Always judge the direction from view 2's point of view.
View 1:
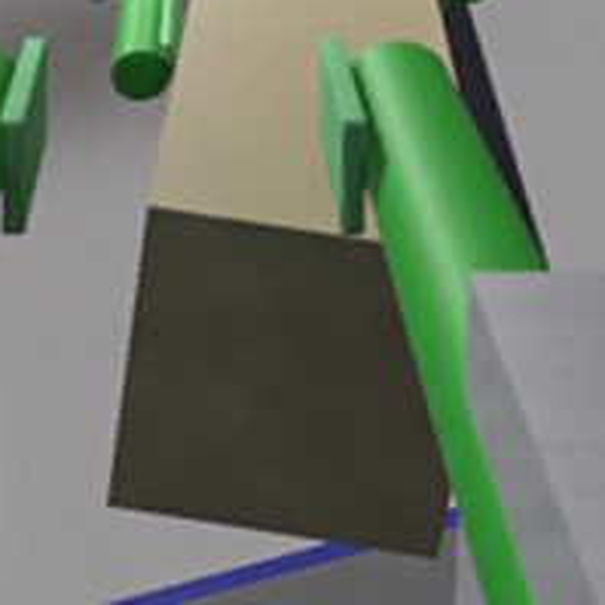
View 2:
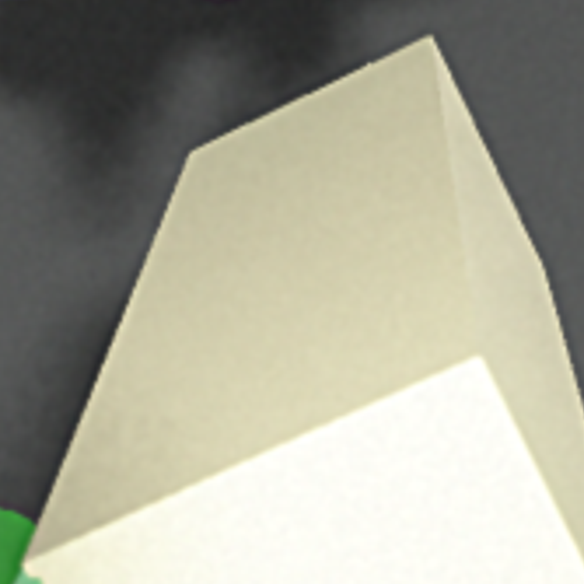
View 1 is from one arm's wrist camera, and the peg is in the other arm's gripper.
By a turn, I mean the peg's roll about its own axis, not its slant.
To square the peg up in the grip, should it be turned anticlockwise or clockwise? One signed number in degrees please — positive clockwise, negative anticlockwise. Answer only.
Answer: 26
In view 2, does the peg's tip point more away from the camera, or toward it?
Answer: Away
